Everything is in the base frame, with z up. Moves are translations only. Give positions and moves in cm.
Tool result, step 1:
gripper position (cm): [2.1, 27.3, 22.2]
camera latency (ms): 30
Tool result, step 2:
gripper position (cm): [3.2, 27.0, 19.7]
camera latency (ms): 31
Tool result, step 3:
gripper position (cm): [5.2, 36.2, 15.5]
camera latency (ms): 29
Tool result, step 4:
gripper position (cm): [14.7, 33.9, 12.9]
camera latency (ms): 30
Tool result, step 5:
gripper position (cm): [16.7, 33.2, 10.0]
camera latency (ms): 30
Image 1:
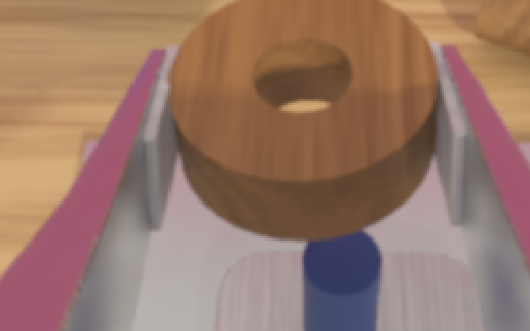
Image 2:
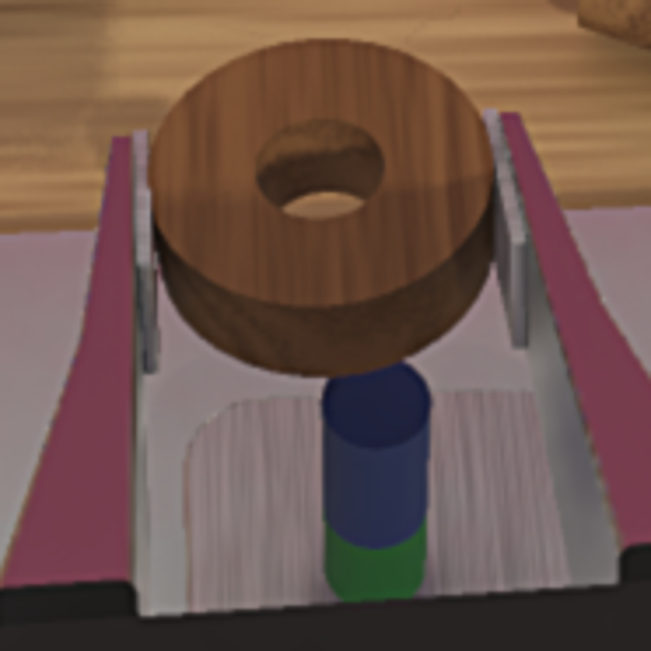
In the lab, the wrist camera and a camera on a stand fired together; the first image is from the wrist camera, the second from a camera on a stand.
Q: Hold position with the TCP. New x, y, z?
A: [16.7, 33.2, 10.0]
